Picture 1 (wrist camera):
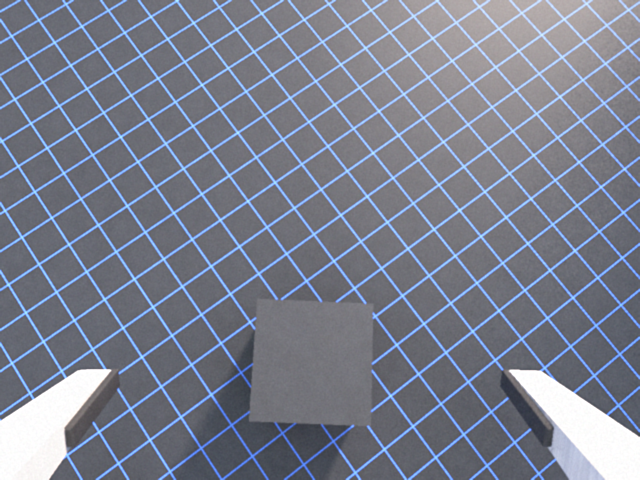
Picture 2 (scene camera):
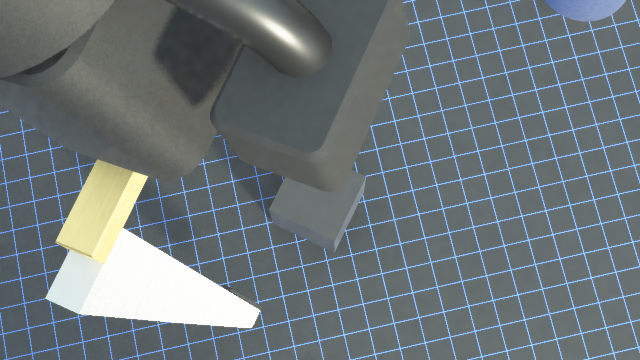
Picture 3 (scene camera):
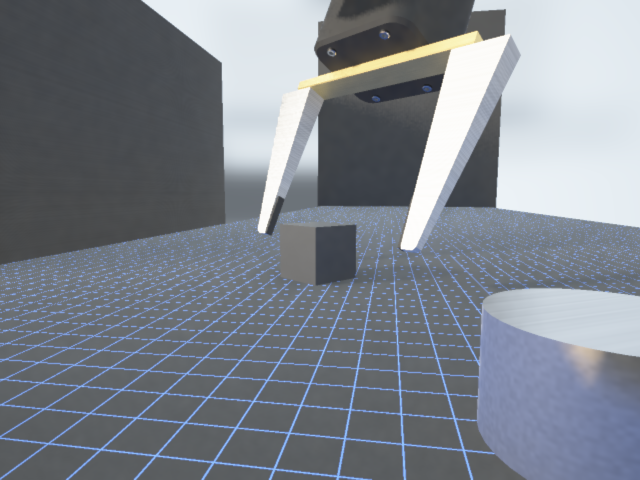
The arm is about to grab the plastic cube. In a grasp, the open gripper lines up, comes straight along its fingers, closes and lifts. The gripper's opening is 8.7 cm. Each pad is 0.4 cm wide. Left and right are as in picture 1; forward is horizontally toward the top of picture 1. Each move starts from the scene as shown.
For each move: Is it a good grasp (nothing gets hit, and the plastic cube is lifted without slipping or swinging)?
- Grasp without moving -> Yes
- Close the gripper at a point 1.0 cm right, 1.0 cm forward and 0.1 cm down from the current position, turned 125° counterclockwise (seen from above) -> No
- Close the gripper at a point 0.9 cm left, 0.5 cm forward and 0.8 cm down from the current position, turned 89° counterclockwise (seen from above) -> Yes
